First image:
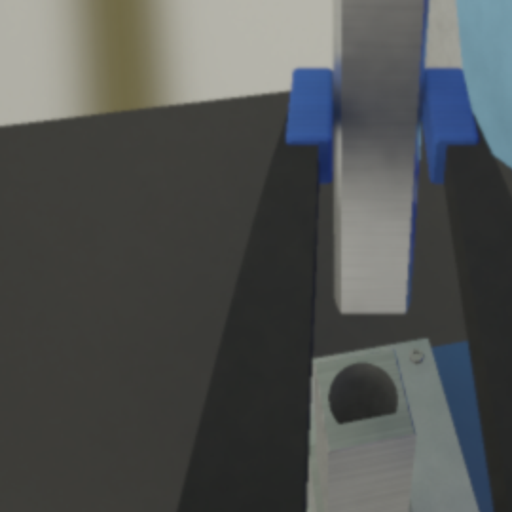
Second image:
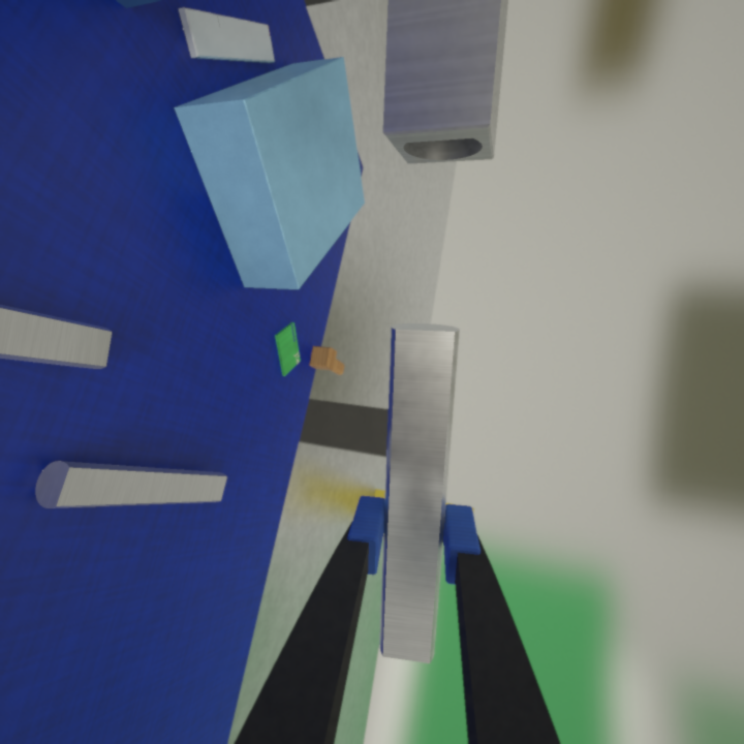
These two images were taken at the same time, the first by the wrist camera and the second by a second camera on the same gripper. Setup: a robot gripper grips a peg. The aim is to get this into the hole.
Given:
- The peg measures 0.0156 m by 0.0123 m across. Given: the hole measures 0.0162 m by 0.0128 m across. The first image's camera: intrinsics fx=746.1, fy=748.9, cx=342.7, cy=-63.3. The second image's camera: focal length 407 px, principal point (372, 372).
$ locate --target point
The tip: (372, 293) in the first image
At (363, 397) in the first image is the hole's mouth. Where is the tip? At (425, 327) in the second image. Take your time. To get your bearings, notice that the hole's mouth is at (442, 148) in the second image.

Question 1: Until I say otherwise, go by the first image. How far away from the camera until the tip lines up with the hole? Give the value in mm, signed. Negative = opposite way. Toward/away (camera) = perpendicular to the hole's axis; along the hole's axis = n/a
-0.8
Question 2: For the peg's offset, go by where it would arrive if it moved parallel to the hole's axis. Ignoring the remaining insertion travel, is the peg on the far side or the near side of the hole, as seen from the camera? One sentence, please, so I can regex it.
It is on the far side.
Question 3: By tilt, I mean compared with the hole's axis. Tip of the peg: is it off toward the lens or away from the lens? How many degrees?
Toward the lens, 2°
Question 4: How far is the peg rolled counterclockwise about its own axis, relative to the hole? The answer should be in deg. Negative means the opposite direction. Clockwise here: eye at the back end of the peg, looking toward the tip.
-11
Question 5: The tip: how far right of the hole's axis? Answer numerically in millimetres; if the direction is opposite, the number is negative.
1.1
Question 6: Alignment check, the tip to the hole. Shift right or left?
Left
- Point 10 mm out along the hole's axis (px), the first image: (364, 372)
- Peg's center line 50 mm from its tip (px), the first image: (377, 104)
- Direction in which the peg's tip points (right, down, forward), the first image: [0.00, 0.88, 0.47]
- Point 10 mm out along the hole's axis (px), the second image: (438, 199)
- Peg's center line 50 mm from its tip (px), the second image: (414, 519)
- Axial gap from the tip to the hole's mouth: 37.5 mm
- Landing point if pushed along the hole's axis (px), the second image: (436, 149)
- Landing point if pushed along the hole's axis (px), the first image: (368, 394)
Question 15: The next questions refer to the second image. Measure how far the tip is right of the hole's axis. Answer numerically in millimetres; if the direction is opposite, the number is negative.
-1.2
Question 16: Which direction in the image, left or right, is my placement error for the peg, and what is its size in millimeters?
Left, 1.2 mm
